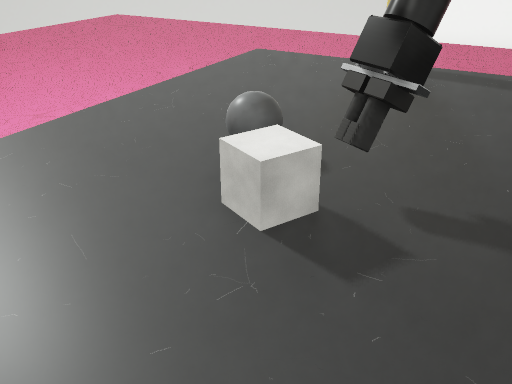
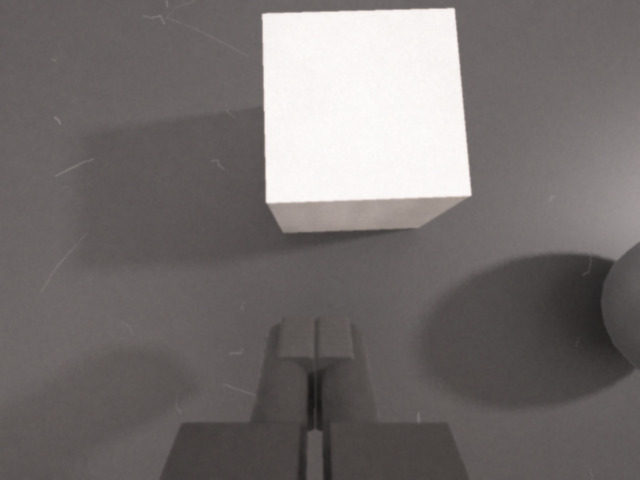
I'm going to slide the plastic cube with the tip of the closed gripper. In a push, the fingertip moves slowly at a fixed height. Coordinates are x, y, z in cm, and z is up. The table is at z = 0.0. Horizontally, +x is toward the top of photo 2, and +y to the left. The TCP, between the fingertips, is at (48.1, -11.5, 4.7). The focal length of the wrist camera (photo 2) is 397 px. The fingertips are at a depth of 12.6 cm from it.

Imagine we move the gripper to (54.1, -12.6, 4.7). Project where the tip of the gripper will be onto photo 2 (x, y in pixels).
(348, 169)

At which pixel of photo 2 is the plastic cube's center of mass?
(354, 139)

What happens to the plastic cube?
It slides along with almost no turn.
